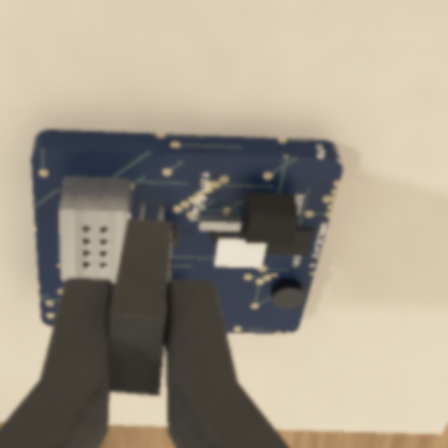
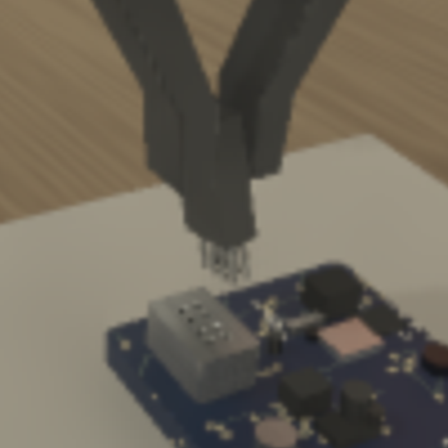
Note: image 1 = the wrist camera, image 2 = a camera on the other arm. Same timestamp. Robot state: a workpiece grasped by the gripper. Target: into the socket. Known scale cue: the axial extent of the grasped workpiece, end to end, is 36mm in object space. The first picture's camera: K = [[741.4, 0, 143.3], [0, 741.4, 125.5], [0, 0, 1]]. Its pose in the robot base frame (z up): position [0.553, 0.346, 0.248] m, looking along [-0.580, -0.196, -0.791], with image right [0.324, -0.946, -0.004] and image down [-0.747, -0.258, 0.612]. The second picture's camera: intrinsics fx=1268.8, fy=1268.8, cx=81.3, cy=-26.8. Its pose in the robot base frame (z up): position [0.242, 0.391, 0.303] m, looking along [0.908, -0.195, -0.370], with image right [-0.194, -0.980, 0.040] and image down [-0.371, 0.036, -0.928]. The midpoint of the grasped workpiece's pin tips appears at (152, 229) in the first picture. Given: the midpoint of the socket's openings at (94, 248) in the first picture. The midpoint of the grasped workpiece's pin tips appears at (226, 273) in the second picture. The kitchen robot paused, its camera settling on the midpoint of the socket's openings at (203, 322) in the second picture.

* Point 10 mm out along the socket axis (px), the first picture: (91, 286)
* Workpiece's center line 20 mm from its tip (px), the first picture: (144, 290)
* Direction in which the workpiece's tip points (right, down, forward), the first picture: [0.08, -0.39, 0.92]
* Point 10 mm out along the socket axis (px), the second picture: (207, 281)
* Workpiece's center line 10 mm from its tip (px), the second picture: (220, 229)
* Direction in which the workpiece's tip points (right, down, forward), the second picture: [0.15, 0.97, 0.20]
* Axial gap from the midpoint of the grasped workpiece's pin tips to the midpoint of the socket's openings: 2.9 mm
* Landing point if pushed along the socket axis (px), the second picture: (225, 284)
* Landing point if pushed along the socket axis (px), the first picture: (152, 218)
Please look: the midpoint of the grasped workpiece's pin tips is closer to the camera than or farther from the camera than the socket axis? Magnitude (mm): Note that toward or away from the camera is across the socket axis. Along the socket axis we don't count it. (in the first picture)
8.9 mm closer
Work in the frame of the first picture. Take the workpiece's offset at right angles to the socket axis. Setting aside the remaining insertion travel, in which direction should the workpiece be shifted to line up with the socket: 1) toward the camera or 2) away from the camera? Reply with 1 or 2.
2
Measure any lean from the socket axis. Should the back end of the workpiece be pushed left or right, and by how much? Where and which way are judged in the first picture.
Right, 5°
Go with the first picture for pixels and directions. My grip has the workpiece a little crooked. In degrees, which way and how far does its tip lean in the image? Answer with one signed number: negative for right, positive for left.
-5°
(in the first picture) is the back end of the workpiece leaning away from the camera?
no
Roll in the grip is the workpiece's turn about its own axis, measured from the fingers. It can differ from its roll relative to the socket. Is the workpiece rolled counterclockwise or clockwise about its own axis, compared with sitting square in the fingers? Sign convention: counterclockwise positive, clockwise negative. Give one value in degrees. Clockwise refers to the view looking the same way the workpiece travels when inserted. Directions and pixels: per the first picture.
-1
